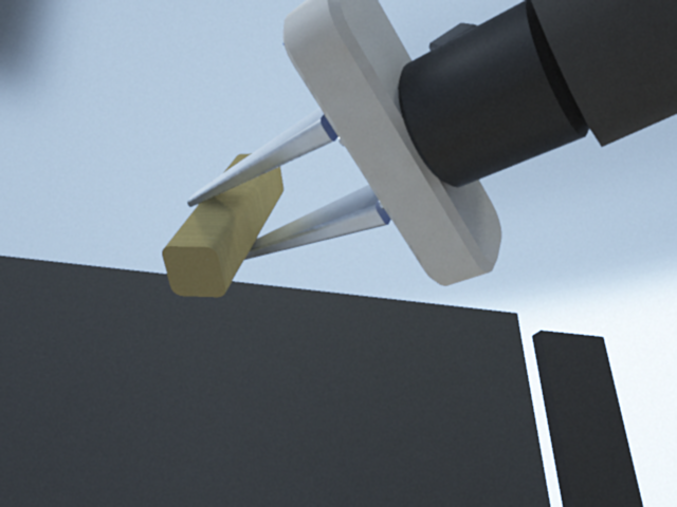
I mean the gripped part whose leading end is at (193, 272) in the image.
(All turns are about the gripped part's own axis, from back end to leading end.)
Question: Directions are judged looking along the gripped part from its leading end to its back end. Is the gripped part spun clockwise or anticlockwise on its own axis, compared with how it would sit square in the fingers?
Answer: clockwise
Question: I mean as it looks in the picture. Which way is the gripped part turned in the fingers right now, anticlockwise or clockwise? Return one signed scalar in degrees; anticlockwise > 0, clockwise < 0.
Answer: -27
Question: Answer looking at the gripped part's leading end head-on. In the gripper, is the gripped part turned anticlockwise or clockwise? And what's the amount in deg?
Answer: clockwise, 27°
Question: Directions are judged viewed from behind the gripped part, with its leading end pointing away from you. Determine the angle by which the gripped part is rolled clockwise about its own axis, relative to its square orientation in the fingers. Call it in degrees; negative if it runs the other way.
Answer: -27
